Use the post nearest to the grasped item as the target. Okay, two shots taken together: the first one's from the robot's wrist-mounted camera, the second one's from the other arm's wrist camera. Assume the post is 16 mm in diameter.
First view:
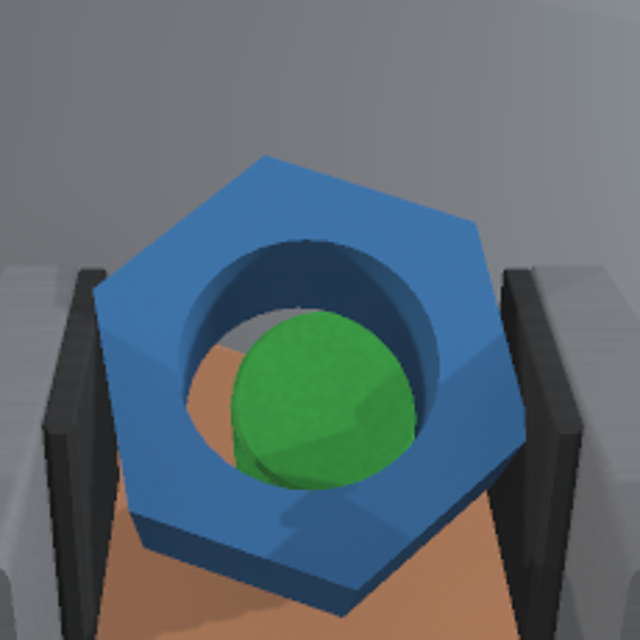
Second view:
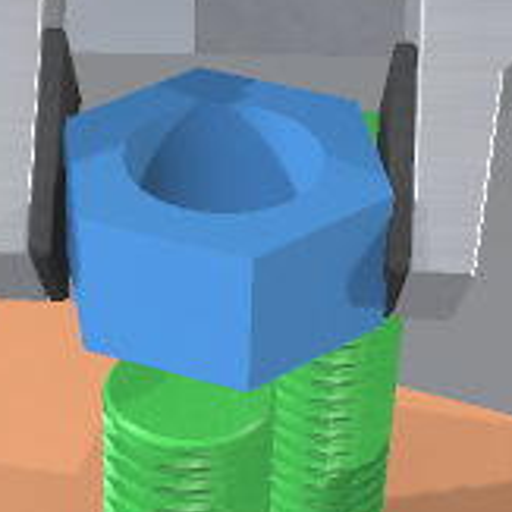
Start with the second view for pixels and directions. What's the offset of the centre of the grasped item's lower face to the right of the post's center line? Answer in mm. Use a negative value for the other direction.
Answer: 2

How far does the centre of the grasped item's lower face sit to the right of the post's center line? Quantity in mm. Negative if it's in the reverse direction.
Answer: 2

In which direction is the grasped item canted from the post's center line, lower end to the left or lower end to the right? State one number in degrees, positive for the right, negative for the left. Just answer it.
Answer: 1

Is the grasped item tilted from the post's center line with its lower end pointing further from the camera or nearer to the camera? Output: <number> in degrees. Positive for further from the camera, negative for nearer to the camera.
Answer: 0

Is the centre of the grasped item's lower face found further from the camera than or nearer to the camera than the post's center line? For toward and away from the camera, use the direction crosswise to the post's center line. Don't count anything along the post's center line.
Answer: Further
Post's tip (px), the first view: (327, 400)
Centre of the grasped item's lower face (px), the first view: (300, 416)
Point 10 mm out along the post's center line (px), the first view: (333, 364)
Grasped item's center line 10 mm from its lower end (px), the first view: (306, 377)
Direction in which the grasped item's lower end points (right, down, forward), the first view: [-0.01, 0.33, 0.94]
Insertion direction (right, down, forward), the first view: [0.00, 0.32, 0.95]
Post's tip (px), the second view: (189, 387)
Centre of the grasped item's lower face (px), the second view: (220, 288)
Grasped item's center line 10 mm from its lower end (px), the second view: (223, 192)
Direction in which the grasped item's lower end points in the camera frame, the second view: [-0.01, 0.78, 0.63]
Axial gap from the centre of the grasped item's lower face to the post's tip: 8 mm
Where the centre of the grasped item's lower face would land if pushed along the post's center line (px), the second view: (218, 364)
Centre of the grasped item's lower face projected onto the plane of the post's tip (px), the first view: (298, 443)
